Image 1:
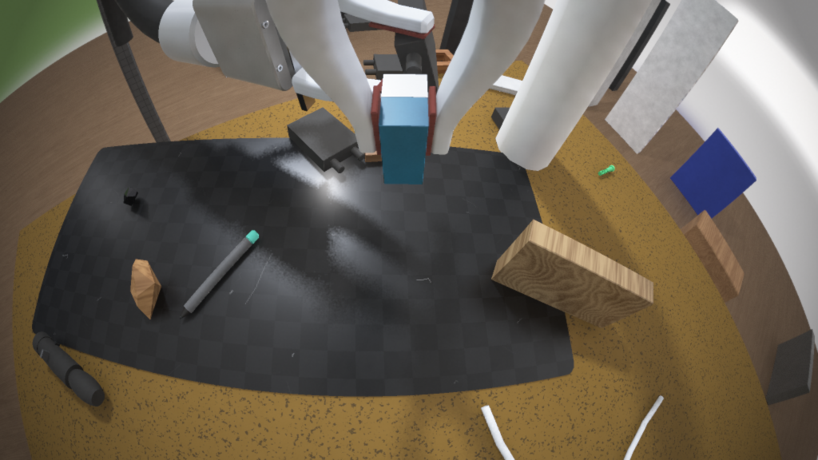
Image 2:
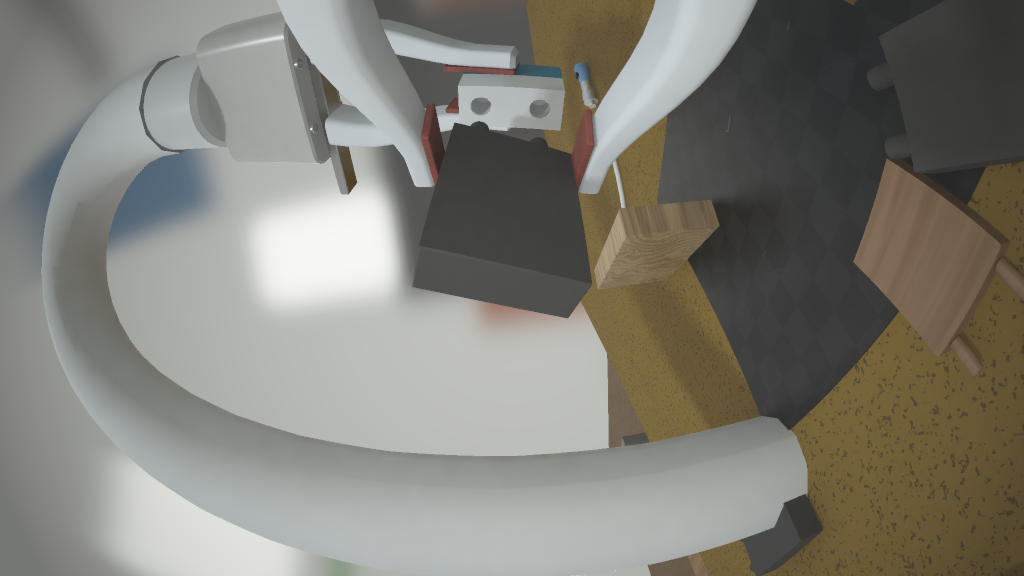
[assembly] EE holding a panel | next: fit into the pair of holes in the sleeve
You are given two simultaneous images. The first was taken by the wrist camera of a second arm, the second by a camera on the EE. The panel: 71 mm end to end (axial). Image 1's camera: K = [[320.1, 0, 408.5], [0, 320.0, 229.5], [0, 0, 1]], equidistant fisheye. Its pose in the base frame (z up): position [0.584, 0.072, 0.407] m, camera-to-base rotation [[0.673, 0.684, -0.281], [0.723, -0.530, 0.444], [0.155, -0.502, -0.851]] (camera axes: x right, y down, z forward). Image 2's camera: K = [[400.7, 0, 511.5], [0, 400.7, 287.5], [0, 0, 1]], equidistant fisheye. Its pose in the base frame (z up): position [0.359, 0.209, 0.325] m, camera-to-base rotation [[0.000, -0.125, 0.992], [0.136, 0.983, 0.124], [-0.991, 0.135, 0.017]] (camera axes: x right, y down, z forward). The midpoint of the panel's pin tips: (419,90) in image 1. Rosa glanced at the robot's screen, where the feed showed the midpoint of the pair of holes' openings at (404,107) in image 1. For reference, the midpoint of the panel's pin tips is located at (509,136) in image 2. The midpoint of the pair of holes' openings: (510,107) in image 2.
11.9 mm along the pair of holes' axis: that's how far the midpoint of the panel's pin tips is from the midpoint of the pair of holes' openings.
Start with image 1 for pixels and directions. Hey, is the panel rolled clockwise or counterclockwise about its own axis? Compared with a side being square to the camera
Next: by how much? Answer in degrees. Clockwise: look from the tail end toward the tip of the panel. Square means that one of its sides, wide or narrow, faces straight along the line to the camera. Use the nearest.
clockwise, 12 deg
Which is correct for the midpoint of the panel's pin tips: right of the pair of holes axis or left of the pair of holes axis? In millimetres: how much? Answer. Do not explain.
right, 6.4 mm
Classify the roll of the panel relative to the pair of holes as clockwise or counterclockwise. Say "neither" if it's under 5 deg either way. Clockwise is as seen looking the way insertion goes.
clockwise
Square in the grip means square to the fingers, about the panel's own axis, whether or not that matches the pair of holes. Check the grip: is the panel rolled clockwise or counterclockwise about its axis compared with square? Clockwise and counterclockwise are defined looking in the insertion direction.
clockwise
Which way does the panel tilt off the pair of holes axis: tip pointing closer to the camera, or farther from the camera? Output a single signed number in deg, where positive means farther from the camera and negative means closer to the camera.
-1
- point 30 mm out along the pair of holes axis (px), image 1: (406,67)
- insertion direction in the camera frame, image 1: [-0.01, 0.92, -0.39]
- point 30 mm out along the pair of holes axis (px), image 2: (506,146)
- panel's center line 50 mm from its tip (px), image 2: (503,226)
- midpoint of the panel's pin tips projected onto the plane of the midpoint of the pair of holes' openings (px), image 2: (510,122)
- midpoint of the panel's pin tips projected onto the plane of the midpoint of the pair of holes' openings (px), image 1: (419,108)
